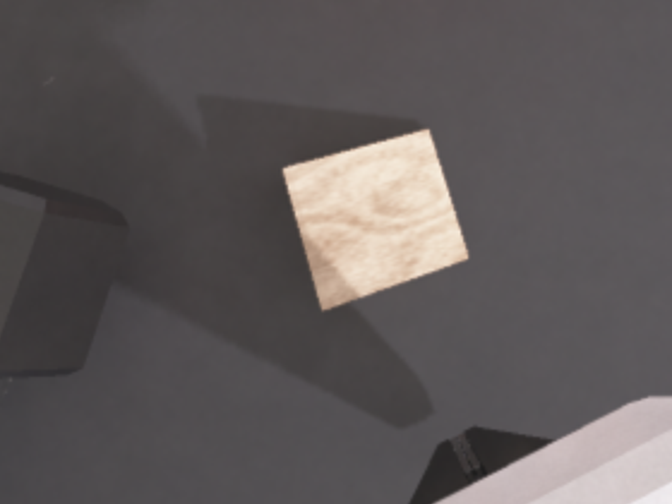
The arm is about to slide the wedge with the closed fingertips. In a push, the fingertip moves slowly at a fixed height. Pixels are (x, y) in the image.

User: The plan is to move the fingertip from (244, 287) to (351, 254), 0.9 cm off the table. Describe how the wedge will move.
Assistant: It slides, and turns counterclockwise by about 20° (seen from above).
